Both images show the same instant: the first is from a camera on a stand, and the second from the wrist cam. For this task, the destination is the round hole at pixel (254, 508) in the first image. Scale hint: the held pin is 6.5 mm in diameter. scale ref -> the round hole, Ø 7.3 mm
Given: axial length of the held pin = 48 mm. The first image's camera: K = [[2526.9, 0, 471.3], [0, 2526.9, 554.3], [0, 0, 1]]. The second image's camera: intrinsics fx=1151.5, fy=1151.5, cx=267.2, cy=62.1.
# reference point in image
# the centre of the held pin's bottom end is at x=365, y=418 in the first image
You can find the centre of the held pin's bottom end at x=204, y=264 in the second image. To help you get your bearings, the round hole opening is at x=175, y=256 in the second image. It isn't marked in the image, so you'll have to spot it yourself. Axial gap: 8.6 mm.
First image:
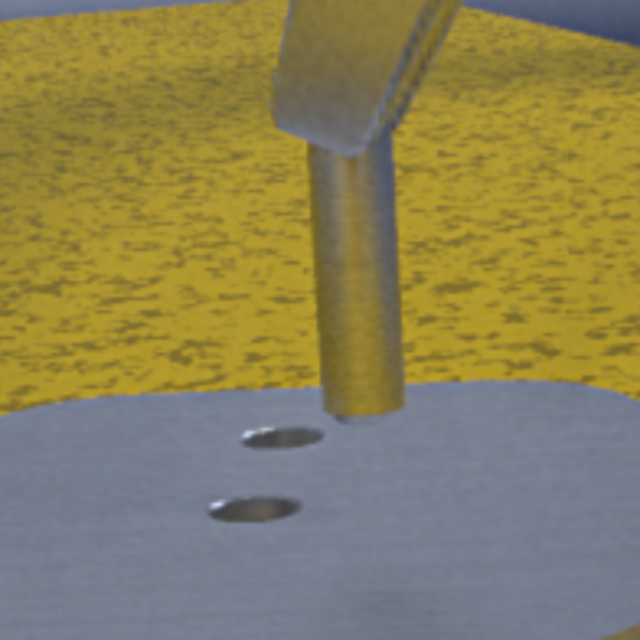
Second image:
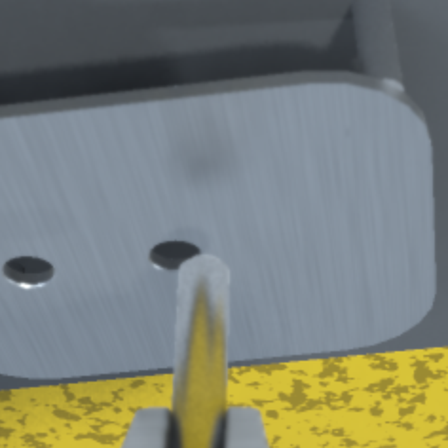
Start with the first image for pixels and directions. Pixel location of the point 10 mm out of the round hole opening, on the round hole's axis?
x=245, y=387
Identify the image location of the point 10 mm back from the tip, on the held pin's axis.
x=357, y=290
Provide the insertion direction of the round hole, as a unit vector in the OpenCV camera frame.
[0.05, 0.95, 0.31]
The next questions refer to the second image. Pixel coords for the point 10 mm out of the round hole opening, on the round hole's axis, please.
x=174, y=318
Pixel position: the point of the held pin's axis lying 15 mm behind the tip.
x=200, y=369
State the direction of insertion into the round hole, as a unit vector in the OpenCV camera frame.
[-0.04, -0.72, 0.69]
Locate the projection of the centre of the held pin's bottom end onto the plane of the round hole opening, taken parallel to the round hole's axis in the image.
x=204, y=211
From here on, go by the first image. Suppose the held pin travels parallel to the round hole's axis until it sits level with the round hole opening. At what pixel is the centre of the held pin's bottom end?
x=371, y=525
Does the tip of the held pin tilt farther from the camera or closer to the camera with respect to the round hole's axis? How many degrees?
2° closer
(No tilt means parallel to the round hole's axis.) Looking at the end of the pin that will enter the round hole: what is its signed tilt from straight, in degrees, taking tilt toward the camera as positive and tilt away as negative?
2°
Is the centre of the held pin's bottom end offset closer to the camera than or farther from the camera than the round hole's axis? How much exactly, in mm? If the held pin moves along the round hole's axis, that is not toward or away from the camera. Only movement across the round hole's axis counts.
6.8 mm closer
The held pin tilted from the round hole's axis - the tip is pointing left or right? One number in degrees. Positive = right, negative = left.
-1
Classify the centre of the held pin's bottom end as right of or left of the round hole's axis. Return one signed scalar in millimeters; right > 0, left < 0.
9.2
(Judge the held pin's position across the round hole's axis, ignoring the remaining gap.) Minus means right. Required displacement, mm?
9.2 mm
